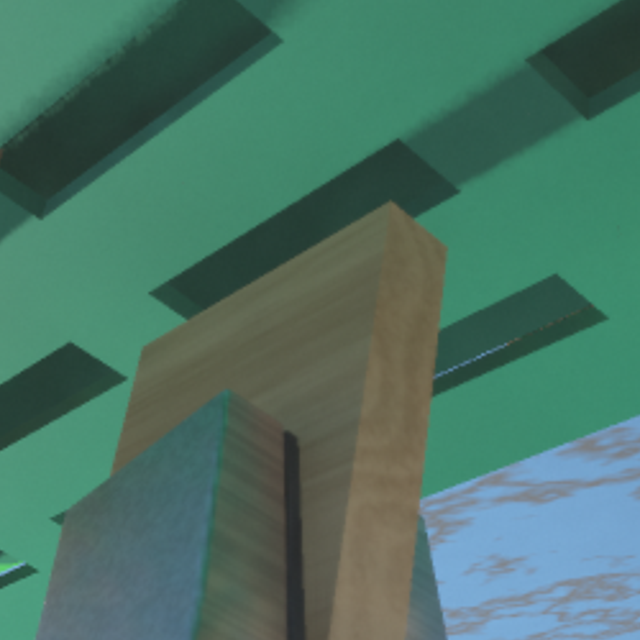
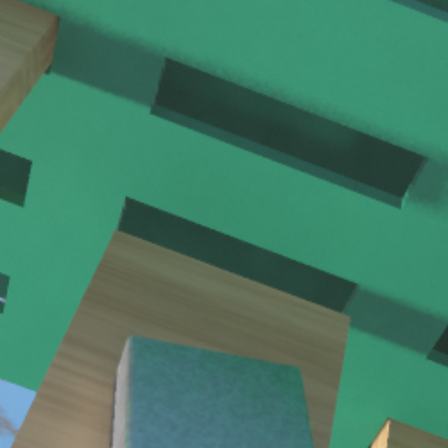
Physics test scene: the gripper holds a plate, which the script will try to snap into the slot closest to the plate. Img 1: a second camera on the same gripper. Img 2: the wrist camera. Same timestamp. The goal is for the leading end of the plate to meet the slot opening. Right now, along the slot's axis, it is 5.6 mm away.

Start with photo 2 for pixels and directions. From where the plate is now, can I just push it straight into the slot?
Yes. It's lined up and straight, so guide it straight in.
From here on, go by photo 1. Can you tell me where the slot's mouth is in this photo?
[293, 246]
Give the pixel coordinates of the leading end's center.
[284, 298]
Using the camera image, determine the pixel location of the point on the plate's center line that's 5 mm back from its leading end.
[275, 348]
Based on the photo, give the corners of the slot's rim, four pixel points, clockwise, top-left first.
[147, 293], [398, 138], [461, 192], [208, 334]
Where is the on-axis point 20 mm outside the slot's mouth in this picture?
[254, 448]
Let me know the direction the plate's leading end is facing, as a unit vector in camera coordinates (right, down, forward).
[0.15, -0.82, 0.55]
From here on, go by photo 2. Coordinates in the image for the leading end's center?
[226, 291]
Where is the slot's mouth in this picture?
[234, 262]
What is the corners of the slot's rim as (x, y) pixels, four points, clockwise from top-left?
[125, 196], [360, 284], [338, 325], [112, 241]
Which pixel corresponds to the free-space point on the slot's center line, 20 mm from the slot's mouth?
[198, 373]
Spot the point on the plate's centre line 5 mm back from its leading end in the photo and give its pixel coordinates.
[217, 318]
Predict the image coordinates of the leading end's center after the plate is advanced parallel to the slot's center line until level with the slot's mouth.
[235, 263]
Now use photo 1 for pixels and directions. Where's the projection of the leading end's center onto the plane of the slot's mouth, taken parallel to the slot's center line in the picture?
[294, 246]
